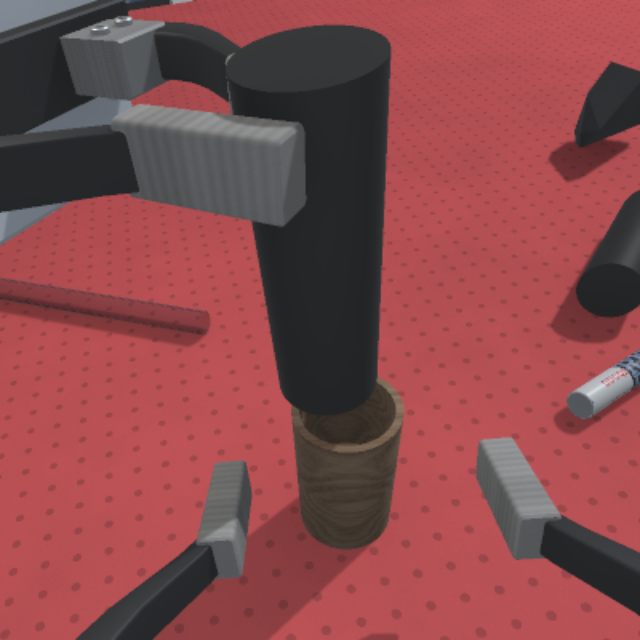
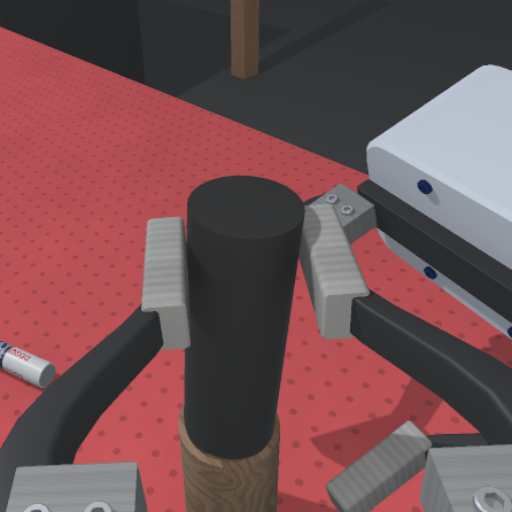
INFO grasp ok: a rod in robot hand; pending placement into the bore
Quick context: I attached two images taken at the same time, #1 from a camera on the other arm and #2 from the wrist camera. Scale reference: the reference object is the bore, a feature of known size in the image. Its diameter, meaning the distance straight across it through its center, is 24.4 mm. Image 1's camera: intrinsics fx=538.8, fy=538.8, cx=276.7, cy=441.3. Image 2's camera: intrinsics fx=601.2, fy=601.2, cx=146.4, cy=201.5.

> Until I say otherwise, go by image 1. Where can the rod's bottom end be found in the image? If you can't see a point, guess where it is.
(327, 377)
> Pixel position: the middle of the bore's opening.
(347, 408)
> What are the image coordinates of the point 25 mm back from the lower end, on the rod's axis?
(322, 295)
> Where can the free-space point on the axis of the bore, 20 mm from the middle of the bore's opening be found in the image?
(348, 347)
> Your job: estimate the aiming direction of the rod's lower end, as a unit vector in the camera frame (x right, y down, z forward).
[0.12, 0.59, 0.80]
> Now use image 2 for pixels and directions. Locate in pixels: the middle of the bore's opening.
(228, 422)
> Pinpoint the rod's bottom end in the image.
(228, 419)
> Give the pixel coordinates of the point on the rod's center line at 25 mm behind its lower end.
(233, 352)
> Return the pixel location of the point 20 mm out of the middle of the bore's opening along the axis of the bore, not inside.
(227, 373)
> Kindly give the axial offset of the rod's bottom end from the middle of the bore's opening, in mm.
8.5 mm
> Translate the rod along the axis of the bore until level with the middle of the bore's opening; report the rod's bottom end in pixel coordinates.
(229, 439)
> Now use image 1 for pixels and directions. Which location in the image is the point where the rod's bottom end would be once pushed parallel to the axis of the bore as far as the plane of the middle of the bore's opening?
(328, 401)
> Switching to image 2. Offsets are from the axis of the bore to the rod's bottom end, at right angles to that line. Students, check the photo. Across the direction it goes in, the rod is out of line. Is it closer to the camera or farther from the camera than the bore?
Closer
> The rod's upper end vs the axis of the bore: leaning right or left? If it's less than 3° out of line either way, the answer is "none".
Right
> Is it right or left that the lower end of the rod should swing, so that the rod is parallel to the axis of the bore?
Right
